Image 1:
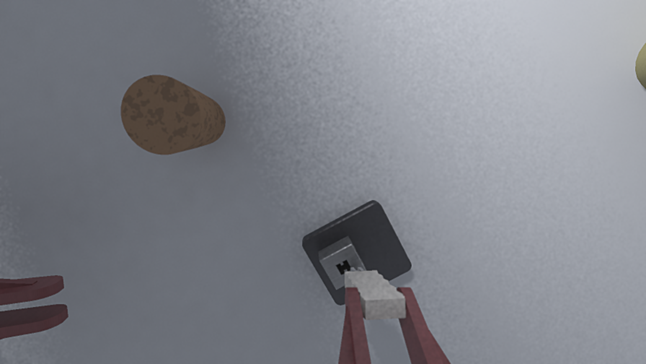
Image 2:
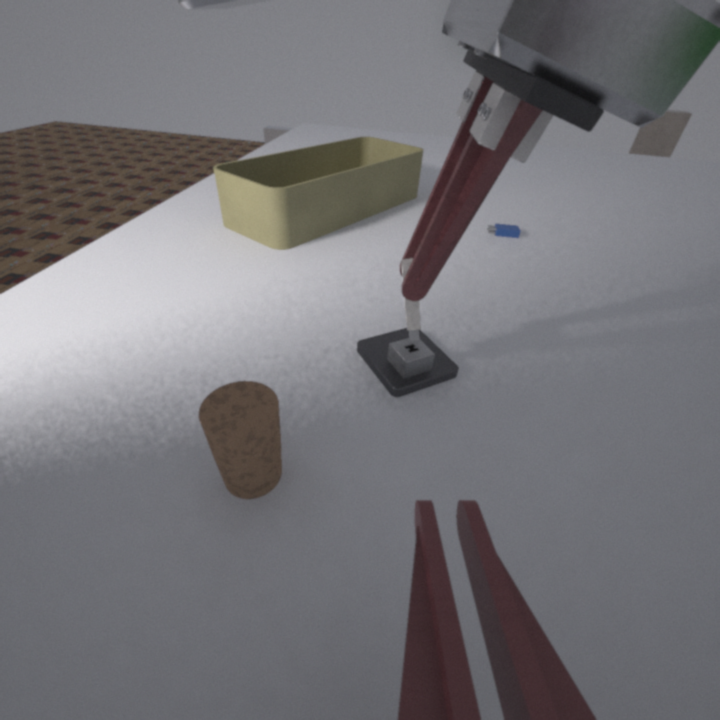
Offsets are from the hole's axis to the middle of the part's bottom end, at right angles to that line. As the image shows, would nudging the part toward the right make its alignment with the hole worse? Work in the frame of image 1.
Yes

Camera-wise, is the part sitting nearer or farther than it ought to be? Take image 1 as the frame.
farther

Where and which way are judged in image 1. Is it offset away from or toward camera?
Away

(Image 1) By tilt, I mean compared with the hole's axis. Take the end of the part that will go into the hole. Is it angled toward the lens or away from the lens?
Away from the lens

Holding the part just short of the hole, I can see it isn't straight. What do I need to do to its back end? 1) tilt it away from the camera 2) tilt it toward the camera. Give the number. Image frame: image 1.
1

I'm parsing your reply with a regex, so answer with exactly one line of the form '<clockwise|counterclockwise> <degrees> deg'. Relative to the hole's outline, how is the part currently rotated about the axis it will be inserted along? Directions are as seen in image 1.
clockwise 28 deg

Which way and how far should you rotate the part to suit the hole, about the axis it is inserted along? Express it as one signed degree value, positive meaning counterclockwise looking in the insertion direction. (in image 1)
+28°

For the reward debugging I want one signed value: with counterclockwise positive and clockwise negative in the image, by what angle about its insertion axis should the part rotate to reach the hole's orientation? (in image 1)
28°

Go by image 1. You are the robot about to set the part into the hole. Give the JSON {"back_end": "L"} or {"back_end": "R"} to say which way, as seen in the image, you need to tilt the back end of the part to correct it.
{"back_end": "L"}
